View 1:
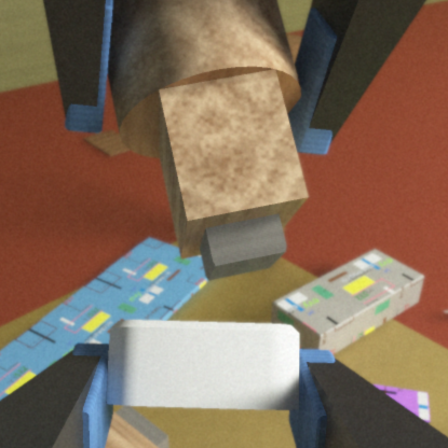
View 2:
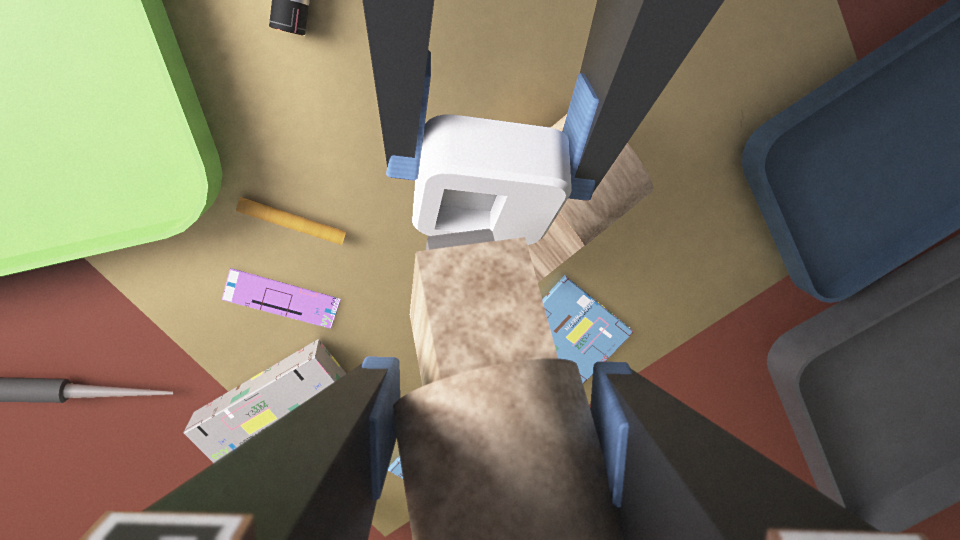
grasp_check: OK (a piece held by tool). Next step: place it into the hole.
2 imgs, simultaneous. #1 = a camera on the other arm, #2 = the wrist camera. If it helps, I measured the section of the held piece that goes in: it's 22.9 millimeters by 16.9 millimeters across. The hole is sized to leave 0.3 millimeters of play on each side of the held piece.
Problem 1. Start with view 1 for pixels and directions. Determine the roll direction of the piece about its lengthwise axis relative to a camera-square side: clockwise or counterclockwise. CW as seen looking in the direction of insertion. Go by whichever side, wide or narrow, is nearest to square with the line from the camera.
counterclockwise
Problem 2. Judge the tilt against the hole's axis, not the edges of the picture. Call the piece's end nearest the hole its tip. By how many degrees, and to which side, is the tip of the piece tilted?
14° to the right
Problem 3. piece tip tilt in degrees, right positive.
14
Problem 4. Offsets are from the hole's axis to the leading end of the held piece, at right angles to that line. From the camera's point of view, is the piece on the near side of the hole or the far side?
The near side.
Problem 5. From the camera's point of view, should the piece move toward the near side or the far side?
Toward the far side.
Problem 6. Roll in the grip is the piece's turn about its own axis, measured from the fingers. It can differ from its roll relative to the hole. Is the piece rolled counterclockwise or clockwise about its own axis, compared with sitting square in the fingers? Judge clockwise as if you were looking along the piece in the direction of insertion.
clockwise
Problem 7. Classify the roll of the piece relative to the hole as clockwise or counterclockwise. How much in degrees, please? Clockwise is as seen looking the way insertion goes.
2° counterclockwise
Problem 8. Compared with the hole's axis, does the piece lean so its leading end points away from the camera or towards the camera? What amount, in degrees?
1° away
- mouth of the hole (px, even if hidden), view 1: (224, 328)
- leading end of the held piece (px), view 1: (244, 267)
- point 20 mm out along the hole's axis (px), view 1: (225, 247)
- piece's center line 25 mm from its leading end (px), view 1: (221, 169)
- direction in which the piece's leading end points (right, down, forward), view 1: [0.21, 0.96, -0.19]
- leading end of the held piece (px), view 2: (454, 250)
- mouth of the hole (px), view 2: (468, 213)
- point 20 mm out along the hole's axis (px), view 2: (466, 277)
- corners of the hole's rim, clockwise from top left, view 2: (444, 188), (507, 196), (490, 235), (434, 229)
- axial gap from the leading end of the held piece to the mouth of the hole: 14 mm
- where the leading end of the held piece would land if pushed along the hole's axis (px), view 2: (456, 204)
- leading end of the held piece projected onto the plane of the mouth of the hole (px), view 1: (243, 328)
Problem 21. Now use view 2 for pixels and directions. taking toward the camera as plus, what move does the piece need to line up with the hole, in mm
-5 mm
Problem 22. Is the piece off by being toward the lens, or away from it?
Toward the lens, 5 mm.
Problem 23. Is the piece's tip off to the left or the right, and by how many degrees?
The left, 13°
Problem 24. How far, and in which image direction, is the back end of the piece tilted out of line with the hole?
13° to the right
